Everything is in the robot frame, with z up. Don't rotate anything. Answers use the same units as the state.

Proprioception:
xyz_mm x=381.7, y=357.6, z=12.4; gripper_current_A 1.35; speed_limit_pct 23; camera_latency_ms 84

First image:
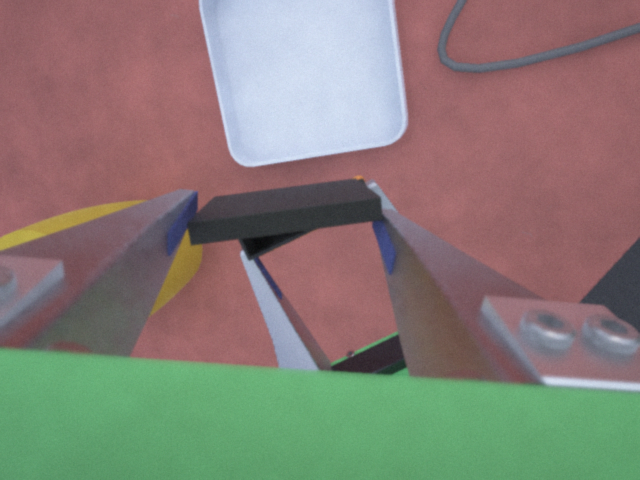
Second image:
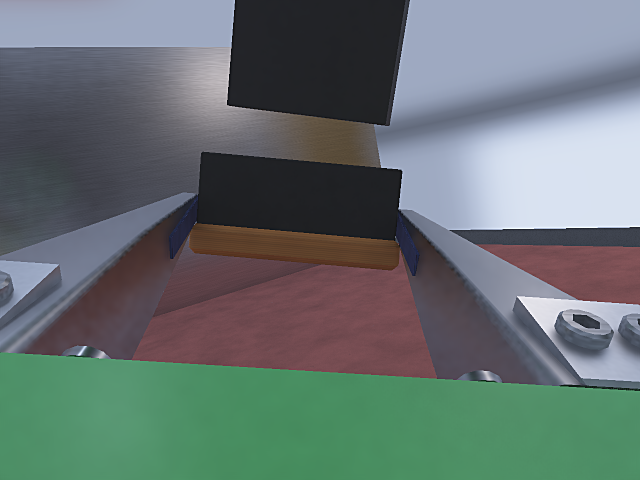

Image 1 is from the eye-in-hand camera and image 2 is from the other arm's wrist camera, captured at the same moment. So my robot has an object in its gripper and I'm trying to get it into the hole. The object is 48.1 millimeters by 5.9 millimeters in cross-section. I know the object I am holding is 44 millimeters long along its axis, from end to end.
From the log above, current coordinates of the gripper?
x=381.7, y=357.6, z=12.4
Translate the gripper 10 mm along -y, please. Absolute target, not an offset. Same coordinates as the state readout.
x=381.7, y=347.6, z=12.4
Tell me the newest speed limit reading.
23%
